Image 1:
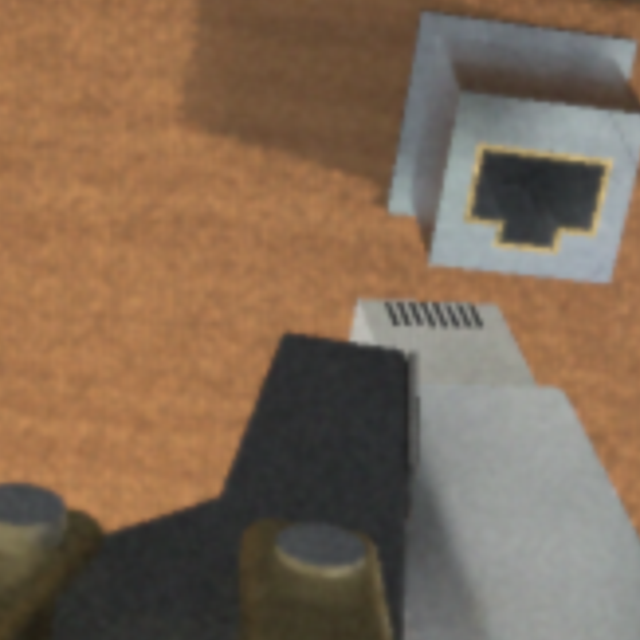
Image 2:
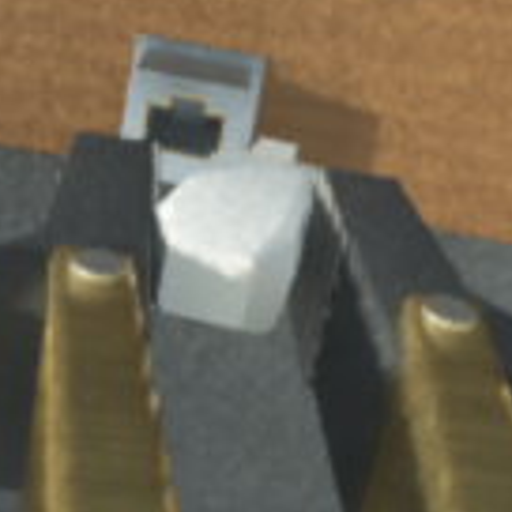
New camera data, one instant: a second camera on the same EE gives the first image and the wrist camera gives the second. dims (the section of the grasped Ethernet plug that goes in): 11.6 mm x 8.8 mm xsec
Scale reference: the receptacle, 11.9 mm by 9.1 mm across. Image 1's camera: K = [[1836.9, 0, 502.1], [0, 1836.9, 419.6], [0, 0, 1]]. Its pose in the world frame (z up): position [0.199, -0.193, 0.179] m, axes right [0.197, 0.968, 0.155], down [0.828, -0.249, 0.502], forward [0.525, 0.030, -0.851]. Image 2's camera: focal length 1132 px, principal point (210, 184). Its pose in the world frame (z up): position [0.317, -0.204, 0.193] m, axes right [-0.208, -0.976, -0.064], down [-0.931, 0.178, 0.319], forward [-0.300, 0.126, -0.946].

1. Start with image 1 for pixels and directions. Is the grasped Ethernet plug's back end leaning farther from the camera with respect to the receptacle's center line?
yes
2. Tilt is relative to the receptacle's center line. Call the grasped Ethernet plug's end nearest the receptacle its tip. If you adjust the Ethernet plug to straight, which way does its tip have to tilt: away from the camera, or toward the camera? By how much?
Away from the camera, 8 degrees
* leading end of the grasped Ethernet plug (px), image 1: (419, 334)
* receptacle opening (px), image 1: (537, 191)
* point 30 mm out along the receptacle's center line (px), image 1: (602, 339)
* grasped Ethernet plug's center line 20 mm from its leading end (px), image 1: (484, 485)
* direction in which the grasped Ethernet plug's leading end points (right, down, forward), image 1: [-0.27, -0.58, 0.77]
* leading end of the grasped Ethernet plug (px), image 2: (271, 180)
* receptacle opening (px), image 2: (182, 132)
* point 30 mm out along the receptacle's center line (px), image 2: (163, 194)
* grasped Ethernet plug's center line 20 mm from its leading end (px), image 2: (249, 215)
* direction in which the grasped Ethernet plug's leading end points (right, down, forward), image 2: [0.18, -0.21, 0.96]
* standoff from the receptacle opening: 25.6 mm
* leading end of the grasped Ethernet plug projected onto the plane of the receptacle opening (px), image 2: (273, 128)
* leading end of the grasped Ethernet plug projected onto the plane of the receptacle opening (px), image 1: (387, 206)
